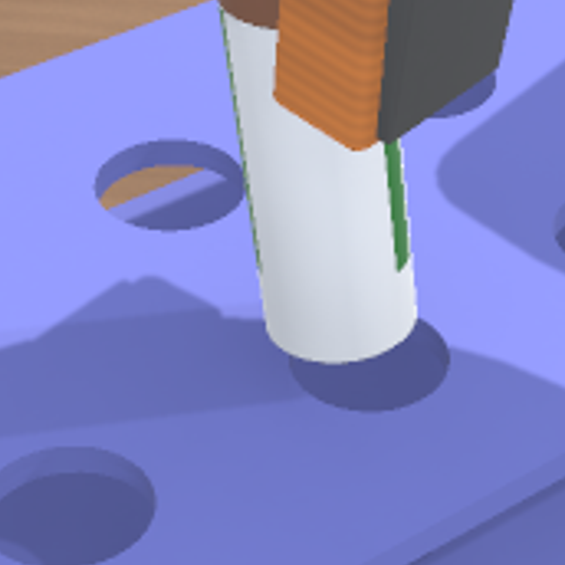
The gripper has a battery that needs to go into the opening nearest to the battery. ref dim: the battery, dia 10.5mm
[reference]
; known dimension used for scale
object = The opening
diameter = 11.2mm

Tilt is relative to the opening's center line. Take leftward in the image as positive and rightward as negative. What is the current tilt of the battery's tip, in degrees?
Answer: -5.0°
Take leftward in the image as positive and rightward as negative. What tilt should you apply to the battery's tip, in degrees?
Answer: 5.0°
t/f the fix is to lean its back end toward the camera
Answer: true
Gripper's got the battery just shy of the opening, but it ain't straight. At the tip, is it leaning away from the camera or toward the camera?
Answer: Toward
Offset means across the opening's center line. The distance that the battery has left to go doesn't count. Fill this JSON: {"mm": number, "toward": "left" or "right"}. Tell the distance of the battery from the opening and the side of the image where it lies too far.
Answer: {"mm": 2, "toward": "left"}
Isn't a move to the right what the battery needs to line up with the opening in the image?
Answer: Yes
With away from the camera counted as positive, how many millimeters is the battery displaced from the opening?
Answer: 2 mm
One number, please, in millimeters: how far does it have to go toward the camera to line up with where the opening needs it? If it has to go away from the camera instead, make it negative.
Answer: +2 mm
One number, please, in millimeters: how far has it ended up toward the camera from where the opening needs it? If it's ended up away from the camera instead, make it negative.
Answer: -2 mm
